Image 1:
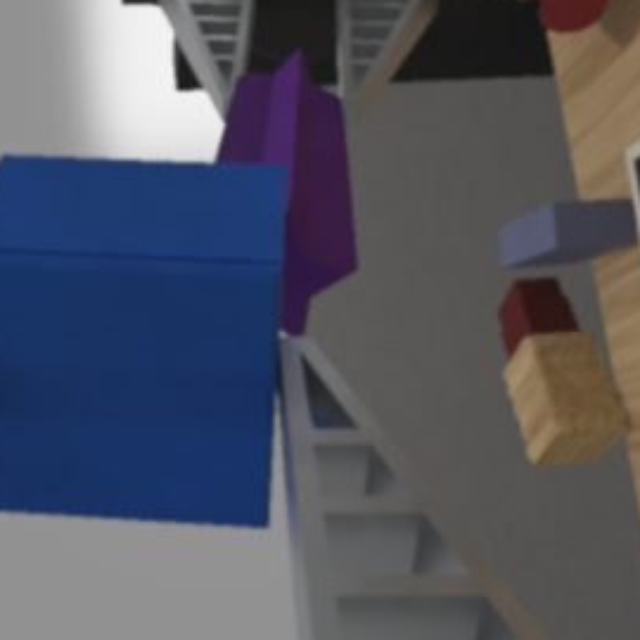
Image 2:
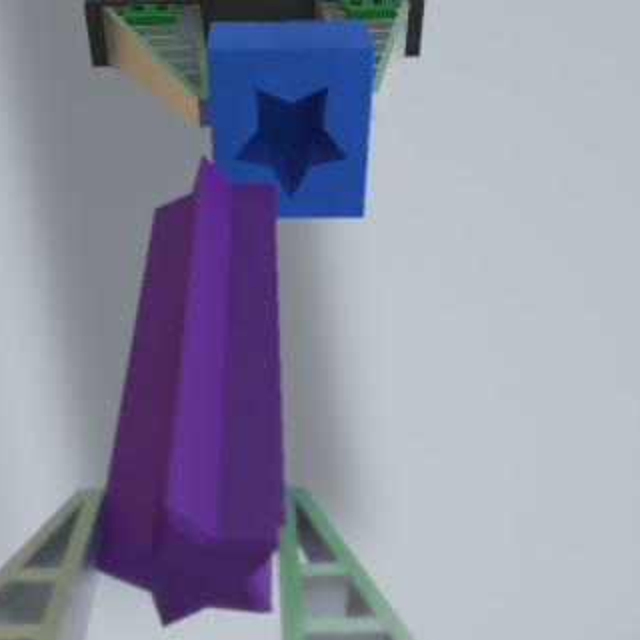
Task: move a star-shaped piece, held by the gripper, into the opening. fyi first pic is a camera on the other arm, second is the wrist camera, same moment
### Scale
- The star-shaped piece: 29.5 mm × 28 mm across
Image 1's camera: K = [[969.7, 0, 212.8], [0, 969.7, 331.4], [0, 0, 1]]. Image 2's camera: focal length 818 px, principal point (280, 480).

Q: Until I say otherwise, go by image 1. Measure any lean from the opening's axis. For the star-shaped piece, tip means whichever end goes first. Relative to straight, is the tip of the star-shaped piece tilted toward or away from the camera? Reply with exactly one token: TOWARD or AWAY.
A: TOWARD

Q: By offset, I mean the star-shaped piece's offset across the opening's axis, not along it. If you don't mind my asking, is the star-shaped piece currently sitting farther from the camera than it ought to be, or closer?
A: farther

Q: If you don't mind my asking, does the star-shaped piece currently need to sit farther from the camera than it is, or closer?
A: closer

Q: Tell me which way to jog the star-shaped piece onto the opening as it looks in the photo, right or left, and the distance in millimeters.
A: Left, 19 millimeters

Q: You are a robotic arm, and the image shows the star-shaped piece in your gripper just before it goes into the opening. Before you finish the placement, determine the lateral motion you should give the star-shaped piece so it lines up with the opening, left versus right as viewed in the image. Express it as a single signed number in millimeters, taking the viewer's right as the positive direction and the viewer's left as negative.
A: -19 mm
